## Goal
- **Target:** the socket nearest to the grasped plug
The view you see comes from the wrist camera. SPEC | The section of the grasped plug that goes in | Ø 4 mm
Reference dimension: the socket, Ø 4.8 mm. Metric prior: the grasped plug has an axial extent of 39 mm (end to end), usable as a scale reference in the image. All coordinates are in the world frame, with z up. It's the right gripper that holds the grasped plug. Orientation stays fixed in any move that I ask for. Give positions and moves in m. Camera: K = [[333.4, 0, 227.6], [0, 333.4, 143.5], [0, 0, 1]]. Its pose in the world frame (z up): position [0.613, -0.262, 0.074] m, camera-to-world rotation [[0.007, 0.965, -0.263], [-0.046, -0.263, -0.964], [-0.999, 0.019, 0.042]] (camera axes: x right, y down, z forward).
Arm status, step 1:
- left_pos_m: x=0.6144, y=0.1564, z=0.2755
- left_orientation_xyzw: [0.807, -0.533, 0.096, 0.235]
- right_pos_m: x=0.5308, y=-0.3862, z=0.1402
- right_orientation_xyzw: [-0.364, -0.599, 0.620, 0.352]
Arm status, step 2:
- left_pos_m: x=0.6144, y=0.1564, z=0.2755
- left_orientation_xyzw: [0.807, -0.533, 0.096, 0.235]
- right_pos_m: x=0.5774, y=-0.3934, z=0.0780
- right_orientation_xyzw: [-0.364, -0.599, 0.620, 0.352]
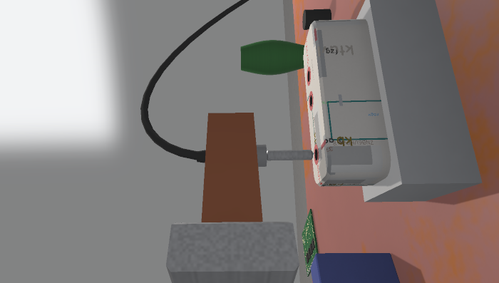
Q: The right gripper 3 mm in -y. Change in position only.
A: x=0.0000, y=-0.0030, z=0.0000
